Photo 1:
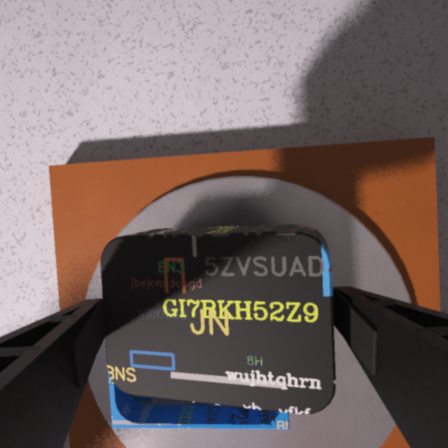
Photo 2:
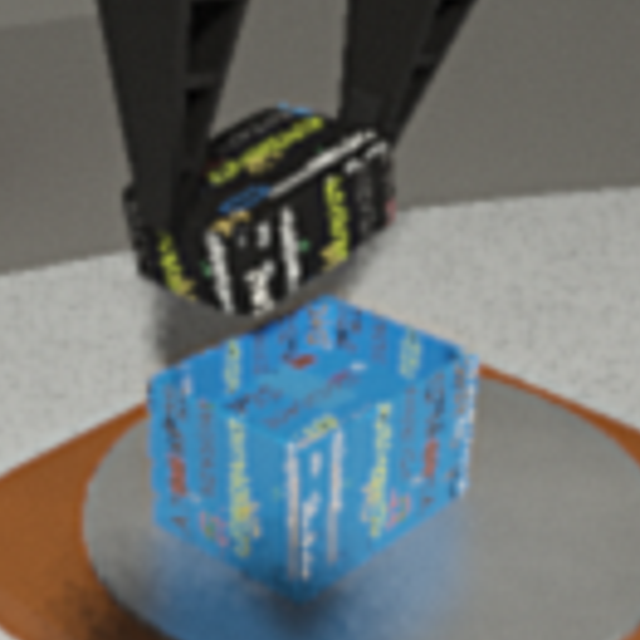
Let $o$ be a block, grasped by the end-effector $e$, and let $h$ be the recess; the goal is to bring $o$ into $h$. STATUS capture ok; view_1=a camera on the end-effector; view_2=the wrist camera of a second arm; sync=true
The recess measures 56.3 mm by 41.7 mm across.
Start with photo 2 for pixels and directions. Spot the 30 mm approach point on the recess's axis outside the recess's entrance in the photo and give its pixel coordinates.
[319, 235]
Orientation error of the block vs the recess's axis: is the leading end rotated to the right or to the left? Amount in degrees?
7° right
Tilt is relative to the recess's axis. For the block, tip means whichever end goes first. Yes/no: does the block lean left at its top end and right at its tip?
yes
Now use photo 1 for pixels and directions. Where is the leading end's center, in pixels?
[227, 297]
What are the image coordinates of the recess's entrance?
[194, 362]
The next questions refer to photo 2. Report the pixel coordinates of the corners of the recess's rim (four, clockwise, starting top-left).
[156, 378], [327, 298], [468, 352], [303, 445]
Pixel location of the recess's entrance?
[316, 363]
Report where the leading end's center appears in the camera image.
[268, 242]
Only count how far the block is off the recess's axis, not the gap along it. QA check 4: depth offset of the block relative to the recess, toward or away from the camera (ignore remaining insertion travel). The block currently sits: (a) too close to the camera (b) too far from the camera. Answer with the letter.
b
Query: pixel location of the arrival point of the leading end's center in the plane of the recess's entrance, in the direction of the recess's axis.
[268, 311]
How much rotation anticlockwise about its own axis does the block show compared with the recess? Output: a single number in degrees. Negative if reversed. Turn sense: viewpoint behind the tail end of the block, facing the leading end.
0
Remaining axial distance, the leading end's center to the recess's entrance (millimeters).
17.6 mm
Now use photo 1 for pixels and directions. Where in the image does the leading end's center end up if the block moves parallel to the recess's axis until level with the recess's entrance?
[229, 283]
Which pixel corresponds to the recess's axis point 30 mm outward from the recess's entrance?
[181, 412]
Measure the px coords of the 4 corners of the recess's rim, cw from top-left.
[108, 303], [277, 298], [284, 424], [116, 423]
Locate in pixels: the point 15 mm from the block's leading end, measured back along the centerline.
[214, 312]
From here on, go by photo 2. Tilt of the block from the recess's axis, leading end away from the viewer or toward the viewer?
away
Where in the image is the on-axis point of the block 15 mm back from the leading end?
[260, 185]
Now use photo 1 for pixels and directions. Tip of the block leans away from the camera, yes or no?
No
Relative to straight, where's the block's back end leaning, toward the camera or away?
It's leaning away from the camera.
